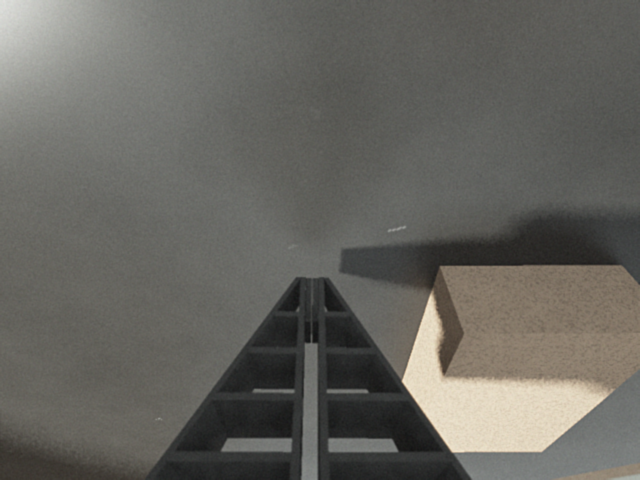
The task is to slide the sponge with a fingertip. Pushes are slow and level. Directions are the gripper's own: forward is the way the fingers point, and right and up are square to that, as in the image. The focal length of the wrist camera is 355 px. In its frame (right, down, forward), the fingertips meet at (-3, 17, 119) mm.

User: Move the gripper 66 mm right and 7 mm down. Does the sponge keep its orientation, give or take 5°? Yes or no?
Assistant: No
